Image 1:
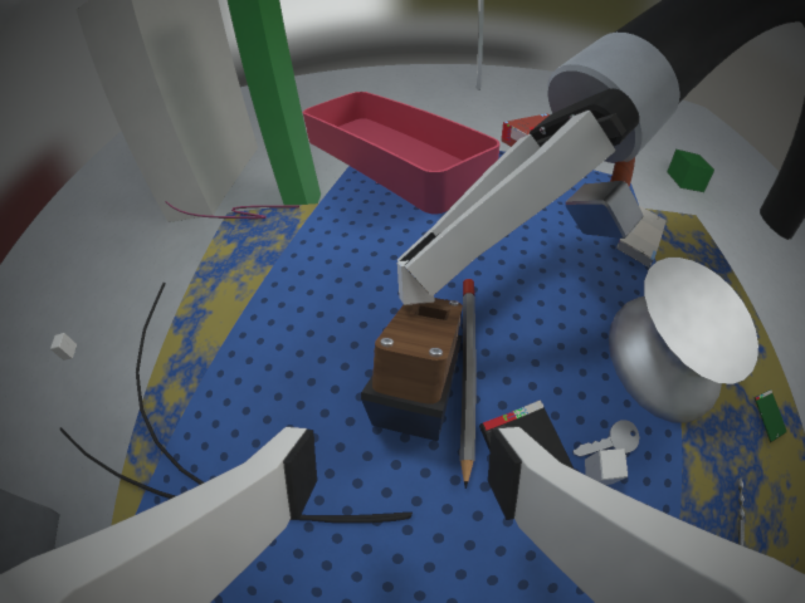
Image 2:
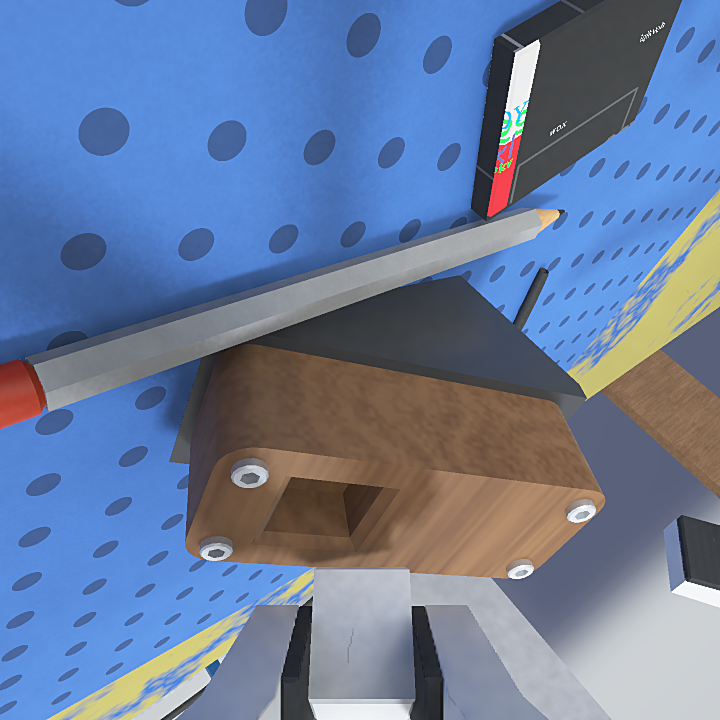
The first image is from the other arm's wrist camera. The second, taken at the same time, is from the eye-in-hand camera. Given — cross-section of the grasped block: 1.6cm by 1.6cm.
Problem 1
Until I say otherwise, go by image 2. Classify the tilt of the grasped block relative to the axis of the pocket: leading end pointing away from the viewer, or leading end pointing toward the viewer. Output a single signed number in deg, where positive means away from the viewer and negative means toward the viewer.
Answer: -8
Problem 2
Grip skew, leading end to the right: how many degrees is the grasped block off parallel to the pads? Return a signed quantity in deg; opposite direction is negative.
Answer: 0
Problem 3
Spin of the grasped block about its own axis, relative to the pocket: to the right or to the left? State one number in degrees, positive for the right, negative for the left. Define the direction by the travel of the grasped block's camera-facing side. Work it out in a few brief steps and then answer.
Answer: Across its leading end, its midline runs from (320, 582) to (403, 582)
Matched to the pocket, that would run from (322, 576) to (399, 587)
So it's rolled about 23° to the left
So: -23
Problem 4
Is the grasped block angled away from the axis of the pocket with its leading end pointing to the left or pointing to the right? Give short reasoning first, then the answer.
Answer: Leading end at (361, 582)
20 mm back along its center line: (361, 708)
If it were straight, that would be at (381, 702)
The difference has a component of 20.1 px to the left
At about 6.36 px/mm, that's 20.1 / 6.36 = 3.2 mm
Its tail end leans asin(3.2 / 20) = 9° that way, so its leading end points to the right
So: right
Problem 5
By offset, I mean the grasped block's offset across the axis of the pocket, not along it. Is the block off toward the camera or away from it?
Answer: away
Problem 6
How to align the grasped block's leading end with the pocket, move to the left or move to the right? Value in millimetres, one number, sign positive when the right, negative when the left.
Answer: -4.9
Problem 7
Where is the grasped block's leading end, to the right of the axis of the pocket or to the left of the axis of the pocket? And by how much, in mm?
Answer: 4.9 mm right
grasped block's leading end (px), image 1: (416, 300)
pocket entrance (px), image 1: (431, 310)
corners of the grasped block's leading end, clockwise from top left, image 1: (400, 298), (427, 296), (433, 302), (404, 305)
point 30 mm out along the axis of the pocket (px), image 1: (437, 258)
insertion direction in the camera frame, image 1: [-0.09, 0.93, 0.36]
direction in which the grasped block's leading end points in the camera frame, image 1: [0.06, 0.97, 0.23]
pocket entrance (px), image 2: (324, 517)
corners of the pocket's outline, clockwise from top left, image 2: (293, 484), (386, 494), (351, 546), (263, 539)
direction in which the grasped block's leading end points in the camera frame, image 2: [0.00, -0.79, 0.62]
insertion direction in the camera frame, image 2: [-0.15, -0.69, 0.71]
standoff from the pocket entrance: 7.7 mm
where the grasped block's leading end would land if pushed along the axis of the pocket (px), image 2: (355, 543)
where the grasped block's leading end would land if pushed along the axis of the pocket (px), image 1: (414, 313)
